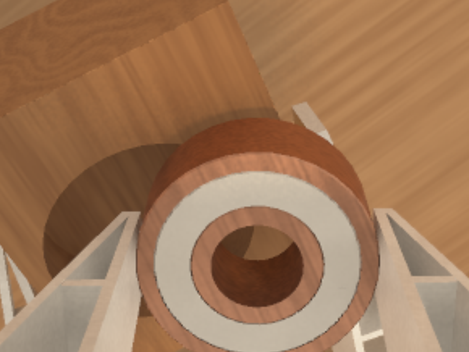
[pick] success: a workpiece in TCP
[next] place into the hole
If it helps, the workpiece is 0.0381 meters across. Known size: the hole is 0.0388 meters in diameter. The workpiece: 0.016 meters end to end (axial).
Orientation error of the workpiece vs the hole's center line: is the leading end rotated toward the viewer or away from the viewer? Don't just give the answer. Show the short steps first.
If it were straight, the workpiece would be seen about 41° from end-on
It's seen about 25° from end-on
Its tail end leans 41 - 25 = 16° toward the viewer, so its leading end points away from the viewer
So: away
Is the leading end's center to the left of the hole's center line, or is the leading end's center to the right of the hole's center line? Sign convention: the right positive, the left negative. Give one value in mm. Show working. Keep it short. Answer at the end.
Leading end at (256, 222), hole at (151, 235)
Gap along the axis ≈ 9.3 mm
Pushed straight in, it lands at (241, 192)
Its miss has a component of 99.0 px to the right
Scale that way ≈ 5.58 px/mm
Offset = 99.0 / 5.58 = 17.7 mm
So: +17.7
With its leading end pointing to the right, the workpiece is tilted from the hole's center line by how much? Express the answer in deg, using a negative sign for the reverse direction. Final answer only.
+12
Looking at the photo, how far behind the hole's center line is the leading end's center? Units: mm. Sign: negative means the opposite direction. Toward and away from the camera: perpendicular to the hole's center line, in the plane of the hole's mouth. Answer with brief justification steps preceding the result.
Leading end at (256, 222), hole at (151, 235)
Gap along the axis ≈ 9.3 mm
Pushed straight in, it lands at (241, 192)
Its miss has a component of 4.6 px toward the viewer
Scale that way ≈ 4.34 px/mm
Offset = 4.6 / 4.34 = 1.1 mm
So: -1.1
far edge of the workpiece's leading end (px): (286, 314)
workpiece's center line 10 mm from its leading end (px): (256, 249)
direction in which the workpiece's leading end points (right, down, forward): [0.03, -0.40, 0.92]
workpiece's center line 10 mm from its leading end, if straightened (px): (274, 258)
